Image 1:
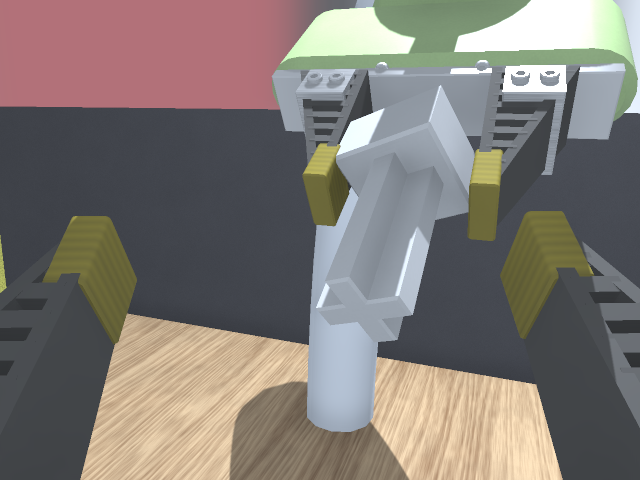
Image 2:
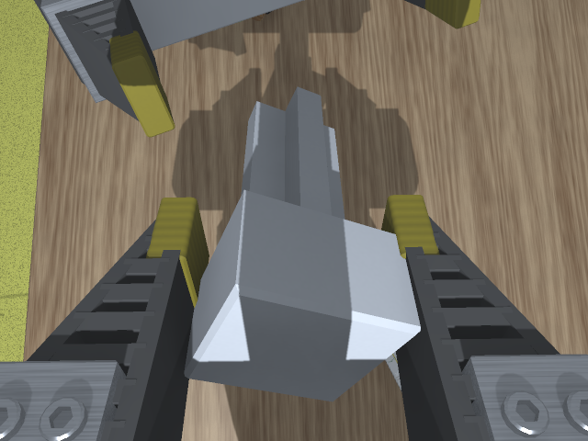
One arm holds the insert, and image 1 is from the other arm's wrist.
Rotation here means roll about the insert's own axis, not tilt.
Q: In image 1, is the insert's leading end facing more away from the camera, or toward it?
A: Toward
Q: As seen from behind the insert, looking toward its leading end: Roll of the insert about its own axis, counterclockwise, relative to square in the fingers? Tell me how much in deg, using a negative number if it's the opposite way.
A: -24
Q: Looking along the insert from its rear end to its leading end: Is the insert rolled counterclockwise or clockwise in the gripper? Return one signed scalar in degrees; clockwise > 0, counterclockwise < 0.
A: 24
